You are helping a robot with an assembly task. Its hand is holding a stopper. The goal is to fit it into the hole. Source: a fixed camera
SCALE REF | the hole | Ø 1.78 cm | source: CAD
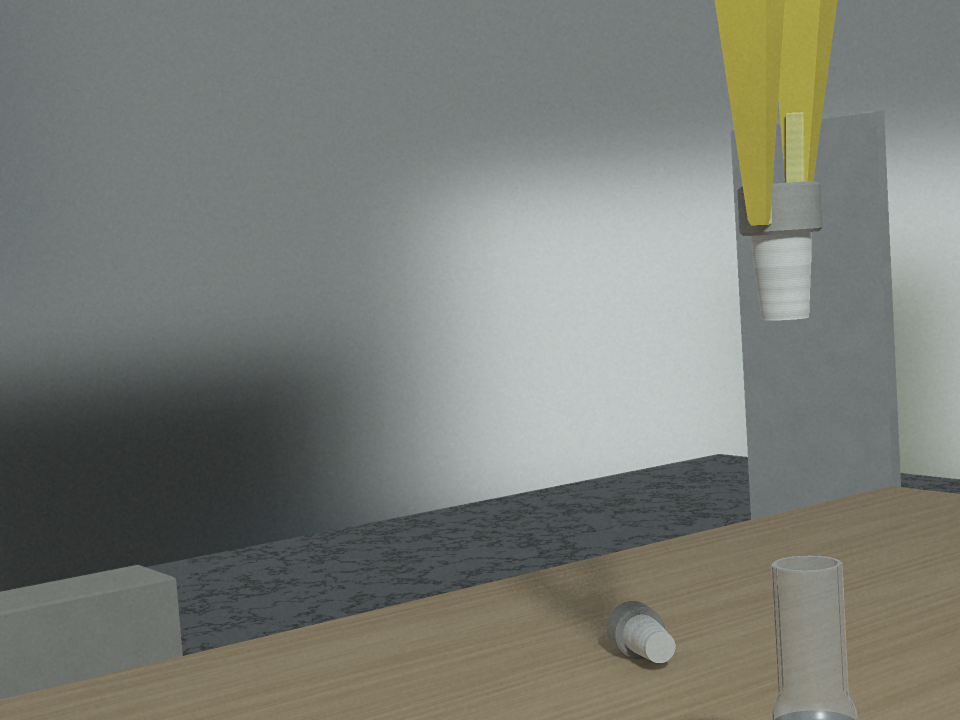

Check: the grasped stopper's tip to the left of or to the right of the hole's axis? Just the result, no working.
Left
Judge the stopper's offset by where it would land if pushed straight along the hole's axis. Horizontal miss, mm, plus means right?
-2.6 mm
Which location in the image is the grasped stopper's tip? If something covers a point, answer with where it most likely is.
(785, 318)
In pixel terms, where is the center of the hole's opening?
(806, 563)
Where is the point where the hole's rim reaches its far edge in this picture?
(806, 556)
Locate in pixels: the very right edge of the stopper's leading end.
(809, 317)
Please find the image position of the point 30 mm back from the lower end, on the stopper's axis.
(779, 215)
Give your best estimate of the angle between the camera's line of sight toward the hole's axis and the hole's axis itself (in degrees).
77 degrees
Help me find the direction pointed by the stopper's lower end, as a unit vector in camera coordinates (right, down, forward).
[0.07, 0.99, 0.08]
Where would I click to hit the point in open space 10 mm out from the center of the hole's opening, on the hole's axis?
(805, 529)
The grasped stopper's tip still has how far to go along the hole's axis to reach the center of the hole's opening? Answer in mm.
72.5 mm
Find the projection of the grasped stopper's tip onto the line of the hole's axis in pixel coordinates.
(794, 318)
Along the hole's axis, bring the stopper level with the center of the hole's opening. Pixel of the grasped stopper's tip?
(797, 563)
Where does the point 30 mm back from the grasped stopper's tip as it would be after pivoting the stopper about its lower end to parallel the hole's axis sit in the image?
(779, 215)
